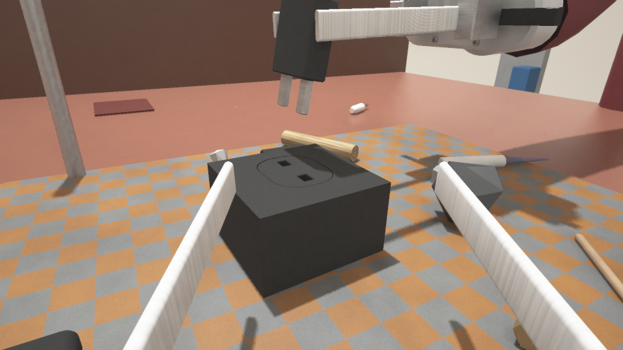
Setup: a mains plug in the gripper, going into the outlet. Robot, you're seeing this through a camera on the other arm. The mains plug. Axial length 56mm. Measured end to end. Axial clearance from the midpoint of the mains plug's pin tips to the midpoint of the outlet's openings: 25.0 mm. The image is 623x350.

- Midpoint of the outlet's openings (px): (294, 169)
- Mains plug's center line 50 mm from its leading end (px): (306, 13)
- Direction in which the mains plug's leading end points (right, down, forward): [-0.17, 0.94, 0.30]
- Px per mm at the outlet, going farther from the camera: 0.7
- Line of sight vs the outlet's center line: 68°
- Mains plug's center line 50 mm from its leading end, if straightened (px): (291, 10)
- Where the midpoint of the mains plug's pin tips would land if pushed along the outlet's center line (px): (291, 151)
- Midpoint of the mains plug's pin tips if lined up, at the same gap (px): (294, 122)
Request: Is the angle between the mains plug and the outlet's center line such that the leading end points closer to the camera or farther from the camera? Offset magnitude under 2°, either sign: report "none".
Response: Closer
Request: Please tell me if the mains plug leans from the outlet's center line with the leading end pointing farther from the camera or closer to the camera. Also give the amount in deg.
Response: Closer, 5°
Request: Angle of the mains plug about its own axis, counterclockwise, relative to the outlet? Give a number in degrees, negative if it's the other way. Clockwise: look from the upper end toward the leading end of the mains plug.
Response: 0
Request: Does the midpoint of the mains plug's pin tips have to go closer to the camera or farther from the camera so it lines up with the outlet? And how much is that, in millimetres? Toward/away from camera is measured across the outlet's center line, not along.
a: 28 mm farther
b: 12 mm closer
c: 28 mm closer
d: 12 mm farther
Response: c
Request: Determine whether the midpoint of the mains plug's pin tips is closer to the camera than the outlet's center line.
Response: No
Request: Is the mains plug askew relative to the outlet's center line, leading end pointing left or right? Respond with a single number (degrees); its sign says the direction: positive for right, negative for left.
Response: -9
